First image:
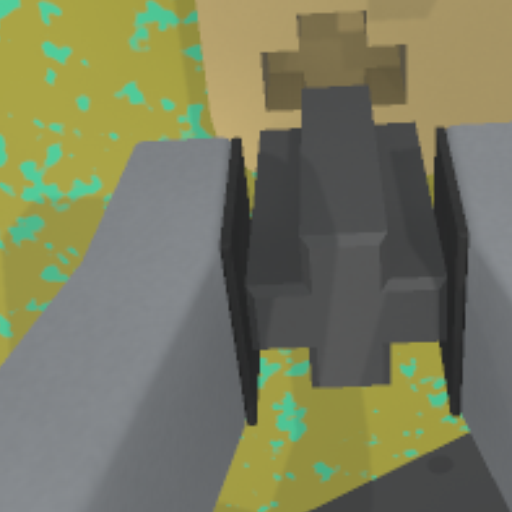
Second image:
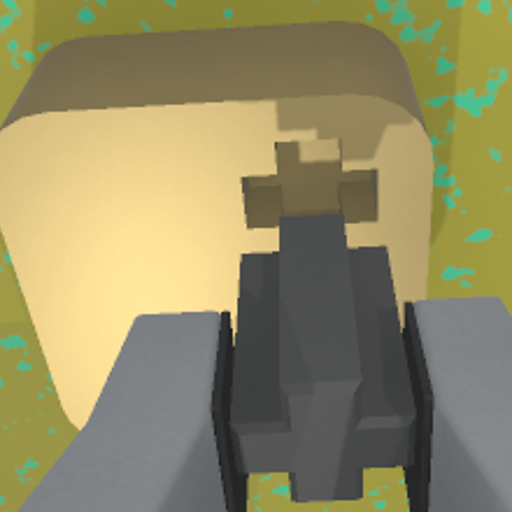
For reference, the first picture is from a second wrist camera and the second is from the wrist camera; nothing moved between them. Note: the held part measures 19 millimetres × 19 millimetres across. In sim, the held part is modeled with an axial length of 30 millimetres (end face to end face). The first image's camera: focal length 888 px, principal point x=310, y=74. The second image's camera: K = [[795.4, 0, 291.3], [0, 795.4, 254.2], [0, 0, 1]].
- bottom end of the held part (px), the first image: x=338, y=150
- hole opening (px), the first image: x=334, y=78
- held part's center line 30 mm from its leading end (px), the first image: x=348, y=318
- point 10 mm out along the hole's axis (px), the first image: x=336, y=114
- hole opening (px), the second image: x=310, y=199
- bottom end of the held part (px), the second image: x=314, y=269
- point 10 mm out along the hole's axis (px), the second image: x=313, y=238
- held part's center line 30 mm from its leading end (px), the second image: x=324, y=449
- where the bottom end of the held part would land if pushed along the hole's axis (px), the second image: x=310, y=196
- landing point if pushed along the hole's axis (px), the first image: x=335, y=82
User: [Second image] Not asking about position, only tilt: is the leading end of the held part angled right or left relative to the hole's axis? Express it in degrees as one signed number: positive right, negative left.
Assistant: 0.0
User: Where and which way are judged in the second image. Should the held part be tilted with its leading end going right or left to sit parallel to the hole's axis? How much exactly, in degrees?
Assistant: 0.0°
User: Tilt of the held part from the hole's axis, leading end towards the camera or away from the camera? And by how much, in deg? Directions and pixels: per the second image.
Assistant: towards, 0.4°
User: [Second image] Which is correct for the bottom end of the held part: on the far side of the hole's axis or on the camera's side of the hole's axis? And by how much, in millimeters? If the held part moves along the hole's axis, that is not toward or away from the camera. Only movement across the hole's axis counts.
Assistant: camera's side, 1 mm
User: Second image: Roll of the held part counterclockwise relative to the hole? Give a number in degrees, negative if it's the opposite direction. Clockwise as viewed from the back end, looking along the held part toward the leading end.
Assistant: 0.0
